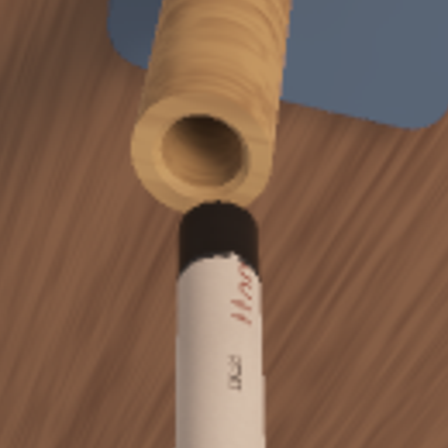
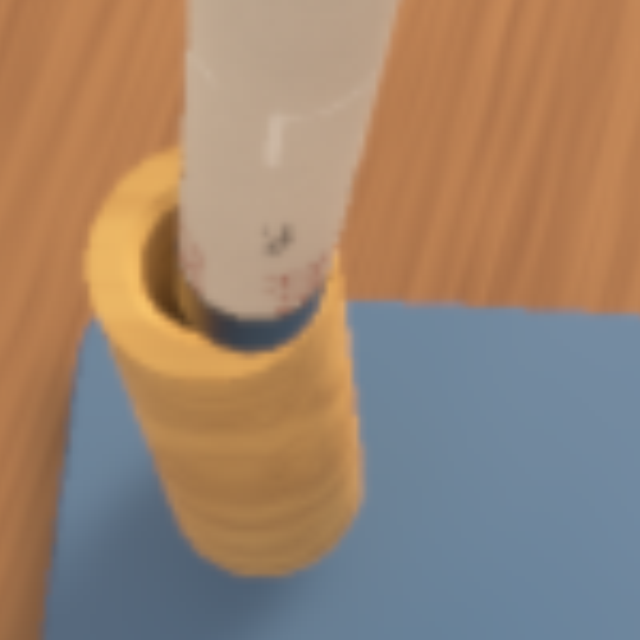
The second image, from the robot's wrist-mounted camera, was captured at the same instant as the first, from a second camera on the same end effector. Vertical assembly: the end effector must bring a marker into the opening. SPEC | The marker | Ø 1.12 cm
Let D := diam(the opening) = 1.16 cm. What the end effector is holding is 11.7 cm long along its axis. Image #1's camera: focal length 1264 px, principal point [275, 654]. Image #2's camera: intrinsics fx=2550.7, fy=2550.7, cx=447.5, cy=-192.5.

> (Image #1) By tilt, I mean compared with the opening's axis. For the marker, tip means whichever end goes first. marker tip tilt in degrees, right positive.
-6
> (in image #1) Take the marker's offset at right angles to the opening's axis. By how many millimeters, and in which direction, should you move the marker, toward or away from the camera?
4.7 mm toward the camera
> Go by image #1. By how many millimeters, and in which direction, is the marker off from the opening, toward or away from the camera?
4.7 mm away from the camera
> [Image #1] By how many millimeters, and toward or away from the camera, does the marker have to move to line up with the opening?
4.7 mm toward the camera.
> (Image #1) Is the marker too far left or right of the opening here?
right
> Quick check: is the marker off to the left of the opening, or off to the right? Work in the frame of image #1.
It's off to the right.
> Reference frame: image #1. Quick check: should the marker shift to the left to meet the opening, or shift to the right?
It should shift to the left.
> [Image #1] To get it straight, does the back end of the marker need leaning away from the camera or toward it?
Toward the camera
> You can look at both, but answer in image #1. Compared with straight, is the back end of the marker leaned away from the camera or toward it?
Away from the camera
